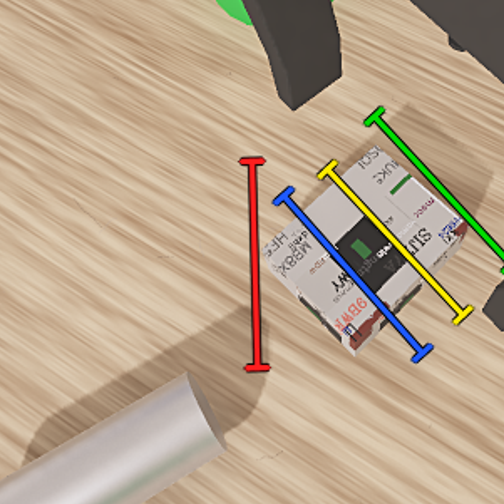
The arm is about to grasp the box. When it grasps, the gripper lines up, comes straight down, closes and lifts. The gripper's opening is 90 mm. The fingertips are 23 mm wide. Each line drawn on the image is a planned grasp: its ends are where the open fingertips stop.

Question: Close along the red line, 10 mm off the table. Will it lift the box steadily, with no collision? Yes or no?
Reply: No
